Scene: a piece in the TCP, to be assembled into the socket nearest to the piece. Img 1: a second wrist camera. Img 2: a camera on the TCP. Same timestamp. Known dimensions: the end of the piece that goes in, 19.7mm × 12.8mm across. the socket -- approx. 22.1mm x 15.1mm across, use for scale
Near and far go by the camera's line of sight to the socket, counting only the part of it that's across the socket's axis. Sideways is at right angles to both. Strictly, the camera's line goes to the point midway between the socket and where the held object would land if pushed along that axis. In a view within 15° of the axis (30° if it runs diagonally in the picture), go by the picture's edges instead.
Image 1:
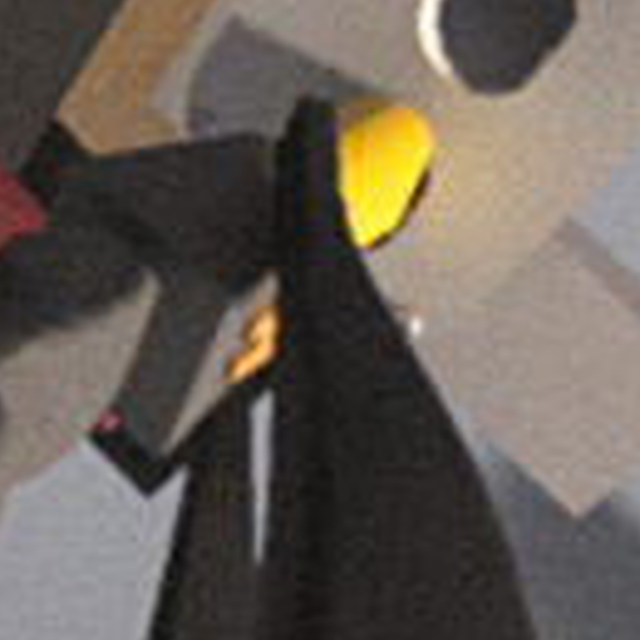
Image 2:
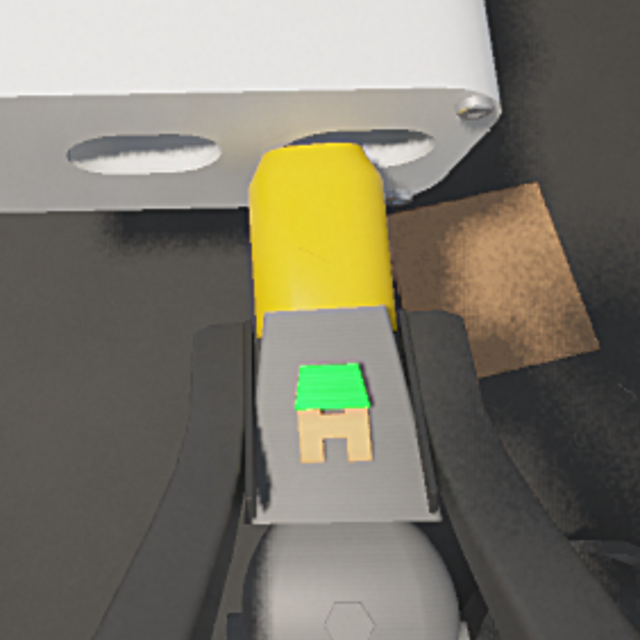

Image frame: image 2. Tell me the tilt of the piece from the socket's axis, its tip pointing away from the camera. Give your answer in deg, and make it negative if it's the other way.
-5
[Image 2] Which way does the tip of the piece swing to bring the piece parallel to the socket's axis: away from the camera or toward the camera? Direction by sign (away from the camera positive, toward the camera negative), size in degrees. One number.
5
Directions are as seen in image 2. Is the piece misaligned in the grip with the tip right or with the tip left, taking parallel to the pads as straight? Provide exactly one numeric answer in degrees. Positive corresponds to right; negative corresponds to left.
1
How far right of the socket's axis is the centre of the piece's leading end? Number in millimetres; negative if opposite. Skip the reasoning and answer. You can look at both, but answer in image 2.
-6.6
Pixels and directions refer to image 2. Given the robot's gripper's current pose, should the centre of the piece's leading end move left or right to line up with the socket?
Right
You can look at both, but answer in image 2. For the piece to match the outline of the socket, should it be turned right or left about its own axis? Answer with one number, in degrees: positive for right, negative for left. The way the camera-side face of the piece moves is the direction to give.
12
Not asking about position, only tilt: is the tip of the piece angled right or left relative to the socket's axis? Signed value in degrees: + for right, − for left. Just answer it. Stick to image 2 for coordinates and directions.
1
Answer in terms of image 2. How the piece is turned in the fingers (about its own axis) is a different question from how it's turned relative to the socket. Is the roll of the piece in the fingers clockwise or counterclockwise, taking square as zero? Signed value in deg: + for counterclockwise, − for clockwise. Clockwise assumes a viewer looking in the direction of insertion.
0
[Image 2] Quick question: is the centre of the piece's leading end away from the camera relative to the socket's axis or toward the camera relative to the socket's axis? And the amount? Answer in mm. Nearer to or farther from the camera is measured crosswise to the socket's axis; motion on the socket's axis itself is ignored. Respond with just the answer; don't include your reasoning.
Toward, 2.5 mm
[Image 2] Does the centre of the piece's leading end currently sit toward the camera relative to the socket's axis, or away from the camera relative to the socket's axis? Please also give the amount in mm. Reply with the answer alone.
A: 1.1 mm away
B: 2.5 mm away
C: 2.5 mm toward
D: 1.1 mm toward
C
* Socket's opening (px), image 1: [360, 180]
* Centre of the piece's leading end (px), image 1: [390, 152]
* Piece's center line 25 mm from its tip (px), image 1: [272, 222]
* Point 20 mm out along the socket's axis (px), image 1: [278, 245]
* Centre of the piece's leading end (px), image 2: [312, 153]
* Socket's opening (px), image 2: [356, 150]
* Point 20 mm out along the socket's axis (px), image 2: [371, 280]
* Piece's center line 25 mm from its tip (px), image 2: [325, 321]
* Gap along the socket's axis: 0.6 mm
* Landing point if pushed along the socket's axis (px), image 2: [311, 149]
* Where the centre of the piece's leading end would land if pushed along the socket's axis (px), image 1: [392, 151]
